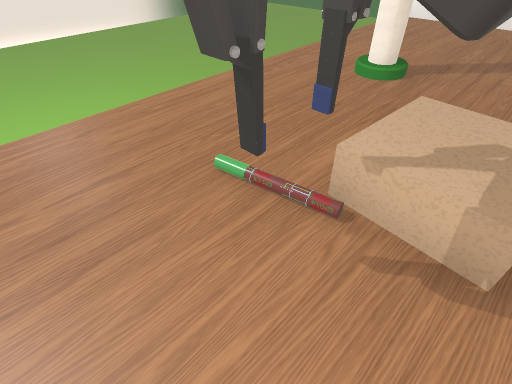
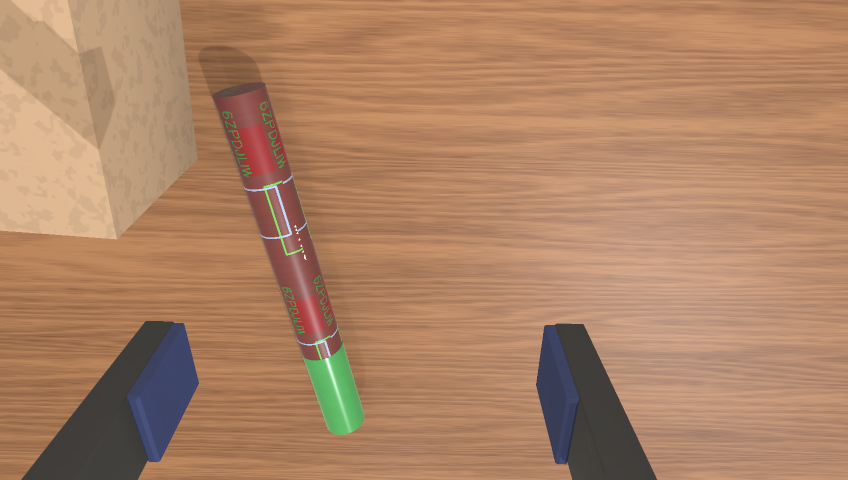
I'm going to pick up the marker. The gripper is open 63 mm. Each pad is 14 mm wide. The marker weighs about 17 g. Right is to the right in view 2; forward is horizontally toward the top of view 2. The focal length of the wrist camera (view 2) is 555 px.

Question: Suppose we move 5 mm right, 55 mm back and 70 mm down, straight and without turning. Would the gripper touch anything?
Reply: No
